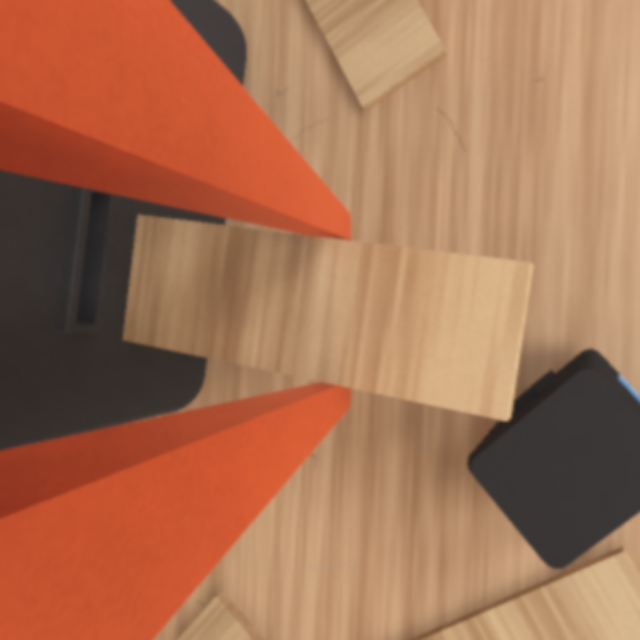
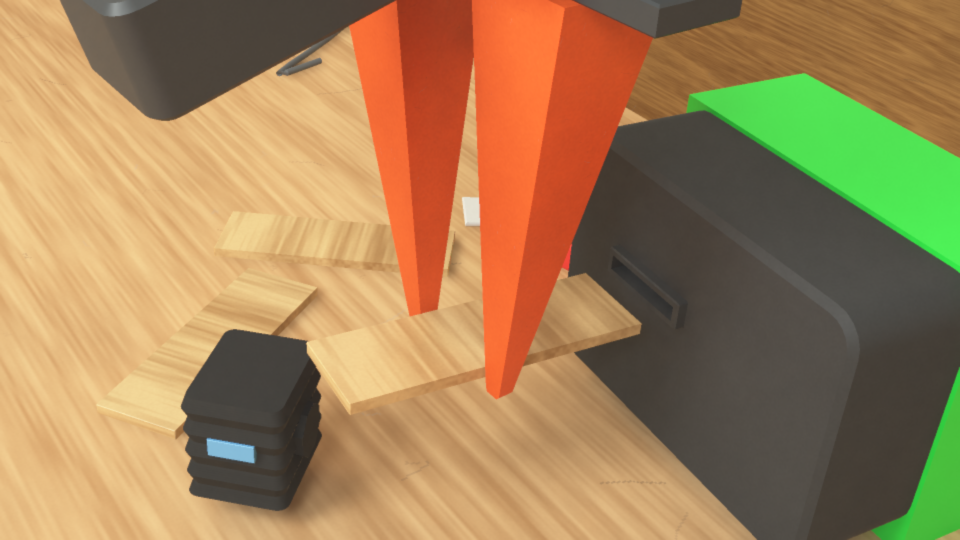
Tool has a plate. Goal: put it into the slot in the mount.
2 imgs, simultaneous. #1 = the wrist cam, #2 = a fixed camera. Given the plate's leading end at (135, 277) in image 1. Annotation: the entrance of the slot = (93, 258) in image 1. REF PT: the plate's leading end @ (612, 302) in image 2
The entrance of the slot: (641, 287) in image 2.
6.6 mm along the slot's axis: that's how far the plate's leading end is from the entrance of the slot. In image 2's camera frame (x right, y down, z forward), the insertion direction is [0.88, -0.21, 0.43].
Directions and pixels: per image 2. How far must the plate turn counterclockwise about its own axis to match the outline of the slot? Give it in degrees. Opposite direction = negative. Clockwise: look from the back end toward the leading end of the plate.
0
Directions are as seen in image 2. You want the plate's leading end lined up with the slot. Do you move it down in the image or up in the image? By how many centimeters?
Up, 0.2 cm
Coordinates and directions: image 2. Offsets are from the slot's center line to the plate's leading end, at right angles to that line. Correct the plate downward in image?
No
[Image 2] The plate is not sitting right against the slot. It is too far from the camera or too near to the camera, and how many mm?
Too far from the camera, by 5 mm.
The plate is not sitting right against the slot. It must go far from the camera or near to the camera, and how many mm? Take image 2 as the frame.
Near to the camera, by 5 mm.
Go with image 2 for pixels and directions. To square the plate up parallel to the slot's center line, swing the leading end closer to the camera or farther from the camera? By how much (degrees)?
Closer, 1°
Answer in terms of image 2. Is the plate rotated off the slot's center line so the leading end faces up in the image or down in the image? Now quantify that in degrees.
0°
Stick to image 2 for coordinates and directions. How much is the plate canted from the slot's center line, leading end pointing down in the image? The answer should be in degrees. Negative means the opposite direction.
0
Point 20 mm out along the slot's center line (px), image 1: (171, 271)
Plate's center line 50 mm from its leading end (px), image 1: (345, 312)
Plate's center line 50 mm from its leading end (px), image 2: (448, 345)
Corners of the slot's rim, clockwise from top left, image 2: (613, 255), (673, 307), (670, 321), (611, 268)
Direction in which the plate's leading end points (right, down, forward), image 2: [0.88, -0.21, 0.43]
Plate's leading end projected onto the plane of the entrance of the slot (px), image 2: (632, 297)
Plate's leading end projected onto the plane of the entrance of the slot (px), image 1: (111, 273)
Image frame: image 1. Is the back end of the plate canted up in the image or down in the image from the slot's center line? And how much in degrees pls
0°
